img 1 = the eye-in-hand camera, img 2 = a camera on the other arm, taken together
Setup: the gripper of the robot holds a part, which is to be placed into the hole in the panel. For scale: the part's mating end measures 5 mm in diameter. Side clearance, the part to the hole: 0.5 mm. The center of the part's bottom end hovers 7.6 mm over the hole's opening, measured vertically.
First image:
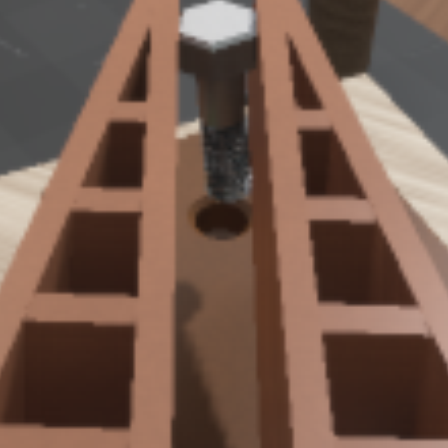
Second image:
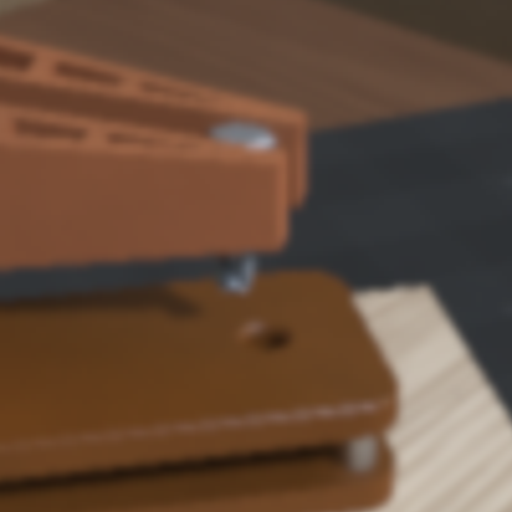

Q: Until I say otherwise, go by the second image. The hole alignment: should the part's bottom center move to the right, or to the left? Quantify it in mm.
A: right, 4.4 mm
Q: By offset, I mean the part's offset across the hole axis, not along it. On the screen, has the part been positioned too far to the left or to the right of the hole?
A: It has been positioned too far to the left.
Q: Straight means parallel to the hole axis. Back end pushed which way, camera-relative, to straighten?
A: Toward the camera.
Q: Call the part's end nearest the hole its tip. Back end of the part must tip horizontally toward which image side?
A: Left
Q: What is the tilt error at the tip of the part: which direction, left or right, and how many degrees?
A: Left, 3°
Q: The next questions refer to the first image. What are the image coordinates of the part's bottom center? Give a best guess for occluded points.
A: (229, 188)
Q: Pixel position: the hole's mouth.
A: (221, 215)
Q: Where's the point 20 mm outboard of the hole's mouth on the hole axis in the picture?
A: (226, 68)
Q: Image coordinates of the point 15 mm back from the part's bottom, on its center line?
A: (219, 70)
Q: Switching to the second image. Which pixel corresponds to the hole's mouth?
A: (265, 336)
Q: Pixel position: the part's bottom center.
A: (233, 284)
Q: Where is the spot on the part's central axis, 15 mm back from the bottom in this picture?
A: (239, 177)
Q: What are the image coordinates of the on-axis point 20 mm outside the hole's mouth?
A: (267, 201)
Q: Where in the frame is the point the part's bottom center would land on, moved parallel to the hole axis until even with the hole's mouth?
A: (233, 334)
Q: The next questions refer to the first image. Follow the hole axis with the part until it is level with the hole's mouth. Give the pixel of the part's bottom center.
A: (227, 243)
